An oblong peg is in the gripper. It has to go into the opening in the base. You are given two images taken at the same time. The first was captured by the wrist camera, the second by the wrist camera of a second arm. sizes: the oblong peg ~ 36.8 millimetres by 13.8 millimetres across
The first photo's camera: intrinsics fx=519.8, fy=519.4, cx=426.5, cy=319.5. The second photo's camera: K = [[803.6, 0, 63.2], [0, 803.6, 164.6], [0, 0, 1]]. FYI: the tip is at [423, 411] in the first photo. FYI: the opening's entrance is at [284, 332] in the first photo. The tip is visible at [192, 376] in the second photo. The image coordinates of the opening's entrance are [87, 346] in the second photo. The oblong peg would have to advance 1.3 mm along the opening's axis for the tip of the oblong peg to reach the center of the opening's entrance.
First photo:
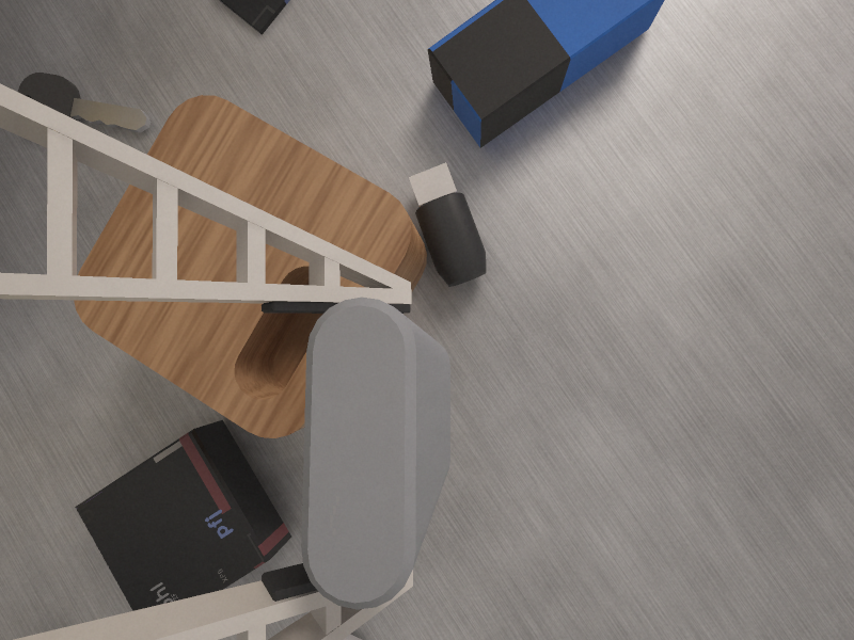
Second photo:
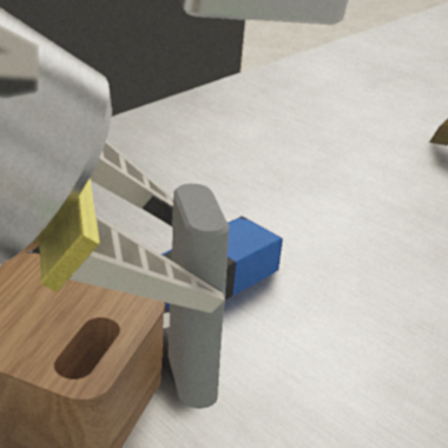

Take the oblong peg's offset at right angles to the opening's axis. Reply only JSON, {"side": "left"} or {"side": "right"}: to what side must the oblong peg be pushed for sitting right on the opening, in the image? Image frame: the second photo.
{"side": "left"}

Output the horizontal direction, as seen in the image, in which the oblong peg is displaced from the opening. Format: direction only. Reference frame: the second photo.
right

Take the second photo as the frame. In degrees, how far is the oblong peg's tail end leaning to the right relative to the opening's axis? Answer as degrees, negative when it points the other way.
-1

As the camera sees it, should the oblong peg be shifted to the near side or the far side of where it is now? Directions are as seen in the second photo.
the far side

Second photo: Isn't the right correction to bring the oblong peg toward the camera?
No

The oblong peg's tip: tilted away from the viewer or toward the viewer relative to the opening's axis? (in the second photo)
toward

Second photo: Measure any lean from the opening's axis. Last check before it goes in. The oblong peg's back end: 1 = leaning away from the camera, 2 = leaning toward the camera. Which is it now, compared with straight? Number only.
1

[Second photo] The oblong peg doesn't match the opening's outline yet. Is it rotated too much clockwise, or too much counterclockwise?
It's rotated too much counterclockwise.

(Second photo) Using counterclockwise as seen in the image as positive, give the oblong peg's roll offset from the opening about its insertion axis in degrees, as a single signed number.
31

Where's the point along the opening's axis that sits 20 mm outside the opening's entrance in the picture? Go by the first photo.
[251, 331]

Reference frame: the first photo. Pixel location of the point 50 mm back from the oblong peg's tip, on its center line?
[387, 431]

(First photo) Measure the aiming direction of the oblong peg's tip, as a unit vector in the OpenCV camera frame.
[0.10, 0.11, 0.99]

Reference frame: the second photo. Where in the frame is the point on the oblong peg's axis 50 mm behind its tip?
[197, 258]

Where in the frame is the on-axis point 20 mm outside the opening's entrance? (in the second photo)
[87, 305]

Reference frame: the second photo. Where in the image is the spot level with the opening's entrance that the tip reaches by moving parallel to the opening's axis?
[191, 379]

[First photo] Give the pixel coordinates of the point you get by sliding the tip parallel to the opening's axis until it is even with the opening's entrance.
[423, 410]
